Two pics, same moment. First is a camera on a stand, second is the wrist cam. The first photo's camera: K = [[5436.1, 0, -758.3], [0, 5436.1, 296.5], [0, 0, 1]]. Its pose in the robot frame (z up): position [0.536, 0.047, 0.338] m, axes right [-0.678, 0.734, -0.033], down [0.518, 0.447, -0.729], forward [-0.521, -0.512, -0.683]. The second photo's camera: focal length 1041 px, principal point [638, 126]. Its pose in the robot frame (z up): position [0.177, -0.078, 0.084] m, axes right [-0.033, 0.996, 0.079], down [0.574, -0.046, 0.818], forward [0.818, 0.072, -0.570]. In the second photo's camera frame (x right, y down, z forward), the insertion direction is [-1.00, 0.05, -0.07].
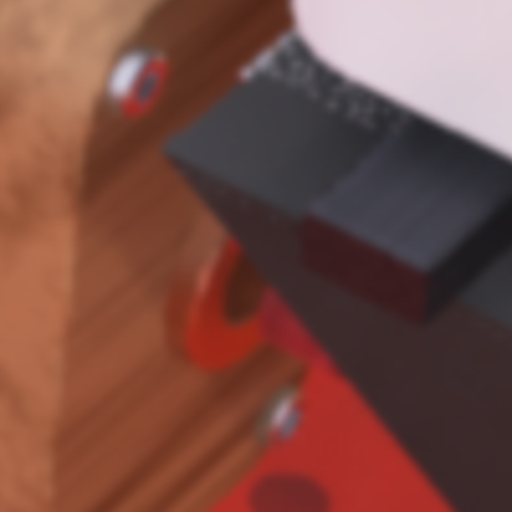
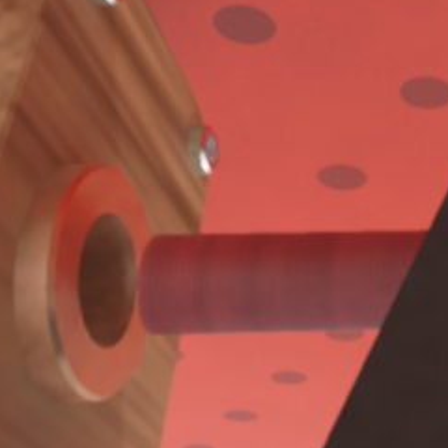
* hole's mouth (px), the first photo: [263, 266]
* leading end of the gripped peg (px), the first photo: [289, 293]
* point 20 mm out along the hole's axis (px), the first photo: [477, 380]
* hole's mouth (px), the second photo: [109, 279]
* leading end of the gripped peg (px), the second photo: [157, 284]
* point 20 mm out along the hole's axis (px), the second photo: [357, 266]
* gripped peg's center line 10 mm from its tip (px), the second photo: [280, 282]
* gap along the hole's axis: 0.34 cm
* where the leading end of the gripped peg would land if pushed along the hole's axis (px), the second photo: [115, 286]
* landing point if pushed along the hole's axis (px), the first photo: [253, 274]
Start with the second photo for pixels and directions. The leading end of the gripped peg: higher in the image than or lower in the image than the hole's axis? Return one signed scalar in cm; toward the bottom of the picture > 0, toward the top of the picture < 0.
0.06
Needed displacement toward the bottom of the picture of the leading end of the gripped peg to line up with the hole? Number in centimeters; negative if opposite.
-0.06
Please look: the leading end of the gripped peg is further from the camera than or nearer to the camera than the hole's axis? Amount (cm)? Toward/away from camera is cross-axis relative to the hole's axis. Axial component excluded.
further, 0.11 cm
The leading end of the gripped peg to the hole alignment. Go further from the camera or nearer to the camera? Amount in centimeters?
nearer, 0.11 cm
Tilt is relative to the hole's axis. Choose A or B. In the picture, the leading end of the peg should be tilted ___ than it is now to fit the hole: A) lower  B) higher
A
